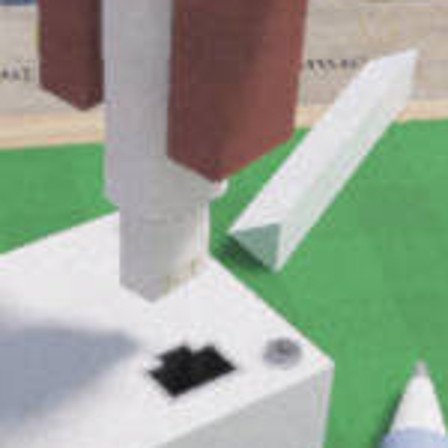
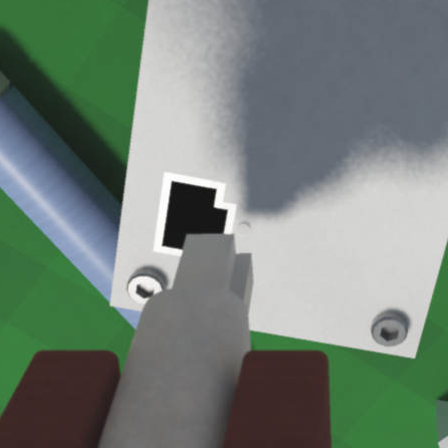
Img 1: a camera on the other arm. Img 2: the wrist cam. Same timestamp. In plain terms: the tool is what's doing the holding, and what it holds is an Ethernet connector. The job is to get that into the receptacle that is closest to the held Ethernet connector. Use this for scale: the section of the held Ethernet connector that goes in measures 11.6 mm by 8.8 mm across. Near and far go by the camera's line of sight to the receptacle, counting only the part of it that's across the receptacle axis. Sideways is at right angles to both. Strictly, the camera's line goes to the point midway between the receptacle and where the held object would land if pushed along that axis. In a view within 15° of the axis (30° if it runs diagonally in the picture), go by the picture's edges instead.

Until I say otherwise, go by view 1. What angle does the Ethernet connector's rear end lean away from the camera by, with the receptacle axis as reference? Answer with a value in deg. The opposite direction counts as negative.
2

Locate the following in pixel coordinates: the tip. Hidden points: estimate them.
[163, 279]

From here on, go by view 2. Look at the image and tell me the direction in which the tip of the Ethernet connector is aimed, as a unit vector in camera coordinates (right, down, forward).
[-0.05, -0.39, 0.92]

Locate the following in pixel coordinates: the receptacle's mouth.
[189, 217]

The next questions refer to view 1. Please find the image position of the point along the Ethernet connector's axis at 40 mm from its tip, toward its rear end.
[169, 27]

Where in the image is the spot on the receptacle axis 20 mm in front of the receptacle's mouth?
[198, 265]

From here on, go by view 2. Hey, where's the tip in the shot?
[214, 267]

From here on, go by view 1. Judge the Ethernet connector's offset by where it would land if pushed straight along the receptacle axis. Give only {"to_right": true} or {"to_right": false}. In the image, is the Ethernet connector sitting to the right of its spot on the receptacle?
{"to_right": false}

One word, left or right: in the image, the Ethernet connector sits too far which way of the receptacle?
left

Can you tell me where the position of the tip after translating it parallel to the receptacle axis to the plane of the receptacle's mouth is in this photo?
[160, 352]

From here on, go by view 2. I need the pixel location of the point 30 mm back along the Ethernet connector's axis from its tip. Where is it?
[179, 422]

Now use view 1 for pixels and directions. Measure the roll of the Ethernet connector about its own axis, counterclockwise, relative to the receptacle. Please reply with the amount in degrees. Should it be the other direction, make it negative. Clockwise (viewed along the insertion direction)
12

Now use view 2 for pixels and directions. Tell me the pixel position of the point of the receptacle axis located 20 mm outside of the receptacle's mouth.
[160, 293]

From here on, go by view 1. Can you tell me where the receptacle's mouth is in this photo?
[192, 371]

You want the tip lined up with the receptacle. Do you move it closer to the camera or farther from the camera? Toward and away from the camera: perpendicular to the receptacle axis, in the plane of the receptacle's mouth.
Closer

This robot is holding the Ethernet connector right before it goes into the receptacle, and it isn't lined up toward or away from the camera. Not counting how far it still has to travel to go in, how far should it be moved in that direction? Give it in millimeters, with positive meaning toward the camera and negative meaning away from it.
+3.9 mm

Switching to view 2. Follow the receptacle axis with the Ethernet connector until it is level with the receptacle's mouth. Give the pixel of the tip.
[229, 216]

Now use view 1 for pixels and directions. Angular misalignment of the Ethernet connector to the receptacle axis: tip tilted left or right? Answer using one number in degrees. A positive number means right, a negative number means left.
1

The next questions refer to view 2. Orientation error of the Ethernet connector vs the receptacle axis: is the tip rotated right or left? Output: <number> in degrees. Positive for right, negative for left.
-2
